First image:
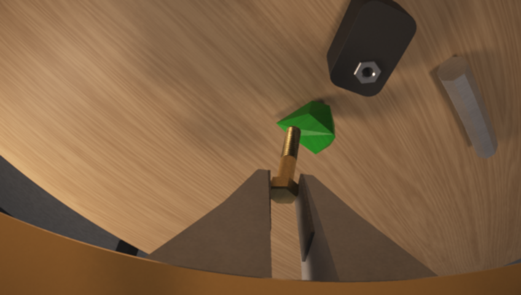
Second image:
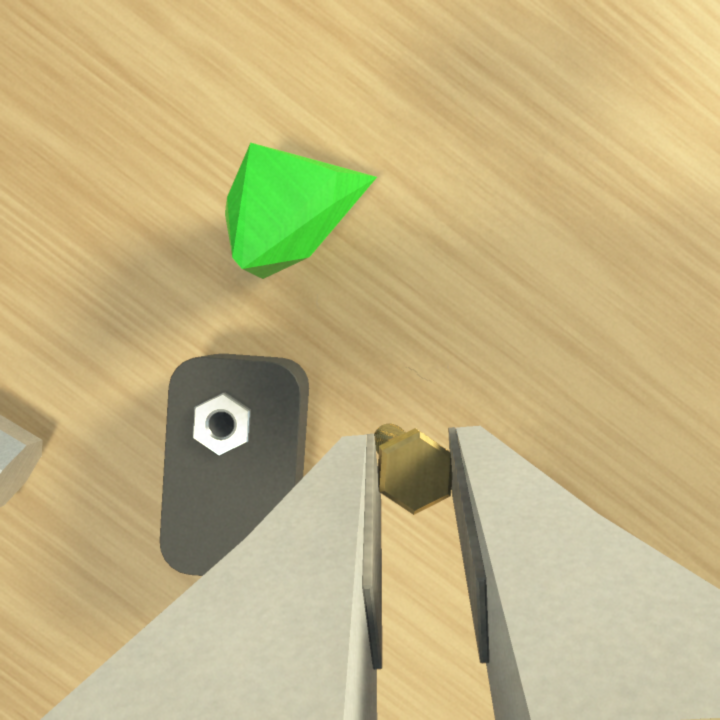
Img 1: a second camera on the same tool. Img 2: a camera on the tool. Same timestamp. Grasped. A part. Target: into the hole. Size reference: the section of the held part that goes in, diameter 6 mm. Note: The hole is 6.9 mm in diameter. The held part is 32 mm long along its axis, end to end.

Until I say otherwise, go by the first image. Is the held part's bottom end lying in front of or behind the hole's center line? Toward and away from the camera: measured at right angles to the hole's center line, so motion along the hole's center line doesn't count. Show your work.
The first image: tip at (293, 131), hole at (368, 72)
The second image: tip at (389, 439), hole at (220, 424)
Let g be the gap along the axis, d the offset away from the first image's camera, and s the offset to the right in the first image
s ≈ -39.4 mm
In the first image it looks 11.4 mm out along the axis: 0.54 g + 0.82 d + 0.18 s = 11.4
In the second image it looks 18.1 mm across the axis (down is positive): -1.0 d - 0.07 s = 18.1
Solving: g = 57.5 mm, d = -15.3 mm
=> In front

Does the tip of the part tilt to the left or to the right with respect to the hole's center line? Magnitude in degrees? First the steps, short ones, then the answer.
Tip at (293, 131)
30 mm back along its center line: (282, 192)
If it were straight, that would be at (290, 193)
The difference has a component of 7.6 px to the left
At about 2.99 px/mm, that's 7.6 / 2.99 = 2.5 mm
Its back end leans asin(2.5 / 30) = 5° that way, so its tip points to the right
=> Right, 5 degrees
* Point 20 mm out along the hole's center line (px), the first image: (375, 92)
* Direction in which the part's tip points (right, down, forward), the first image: [0.20, -0.69, 0.69]
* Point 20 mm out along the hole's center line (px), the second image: (202, 436)
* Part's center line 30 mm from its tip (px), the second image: (415, 471)
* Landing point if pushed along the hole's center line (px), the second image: (382, 403)
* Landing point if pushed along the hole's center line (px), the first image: (296, 61)
